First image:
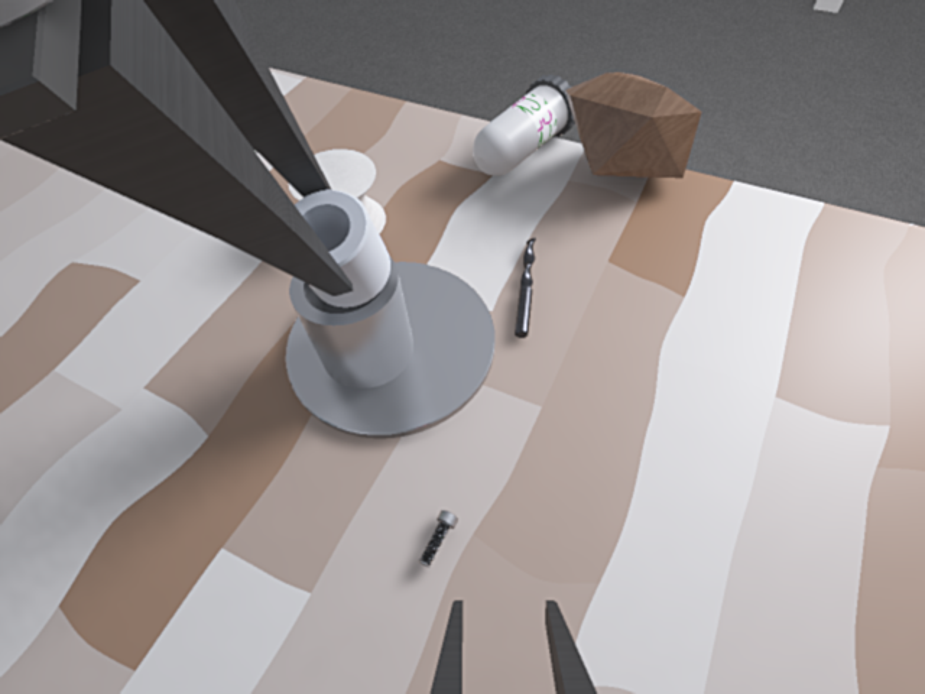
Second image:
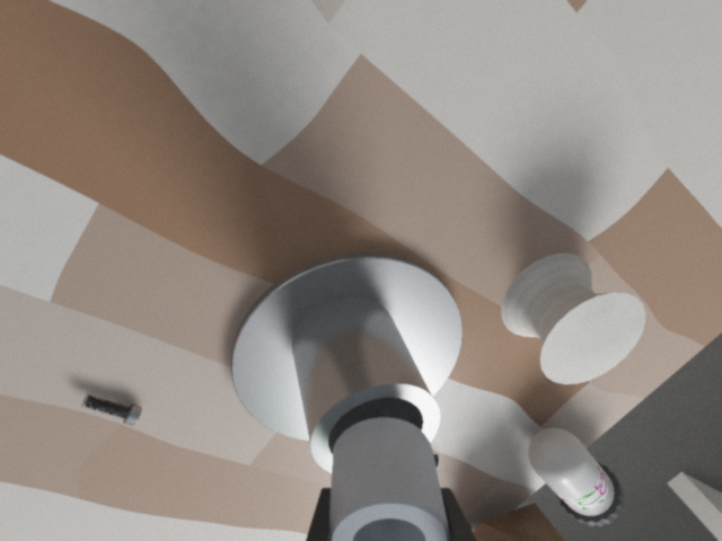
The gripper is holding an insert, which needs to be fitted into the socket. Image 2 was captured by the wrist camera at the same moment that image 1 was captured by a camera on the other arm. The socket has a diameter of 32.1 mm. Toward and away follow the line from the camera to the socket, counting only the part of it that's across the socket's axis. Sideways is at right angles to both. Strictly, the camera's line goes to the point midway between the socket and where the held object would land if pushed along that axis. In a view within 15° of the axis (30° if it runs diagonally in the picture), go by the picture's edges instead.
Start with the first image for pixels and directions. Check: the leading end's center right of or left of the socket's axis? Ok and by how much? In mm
Right, 4 mm

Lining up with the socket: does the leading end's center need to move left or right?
Left

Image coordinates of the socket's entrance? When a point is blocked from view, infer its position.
(344, 281)

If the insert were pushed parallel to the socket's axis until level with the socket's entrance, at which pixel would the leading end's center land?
(353, 279)

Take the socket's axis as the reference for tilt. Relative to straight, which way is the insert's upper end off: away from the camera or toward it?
Its upper end is off toward the camera.

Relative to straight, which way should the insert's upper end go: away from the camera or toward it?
Its upper end should go away from the camera.

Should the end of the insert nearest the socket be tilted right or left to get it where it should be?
left

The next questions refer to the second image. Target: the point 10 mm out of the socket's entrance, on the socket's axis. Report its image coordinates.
(386, 460)

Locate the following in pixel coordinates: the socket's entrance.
(377, 433)

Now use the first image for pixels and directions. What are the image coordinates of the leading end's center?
(350, 269)

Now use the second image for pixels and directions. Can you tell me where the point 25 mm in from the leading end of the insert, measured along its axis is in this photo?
(388, 529)

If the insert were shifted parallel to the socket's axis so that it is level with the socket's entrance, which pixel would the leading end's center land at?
(377, 441)

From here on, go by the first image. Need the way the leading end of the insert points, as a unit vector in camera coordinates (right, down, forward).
[0.11, 0.33, 0.94]

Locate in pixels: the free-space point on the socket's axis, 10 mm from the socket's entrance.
(337, 264)

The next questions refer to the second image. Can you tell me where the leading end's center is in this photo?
(382, 456)

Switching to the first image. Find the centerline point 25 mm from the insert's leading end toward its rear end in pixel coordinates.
(327, 234)
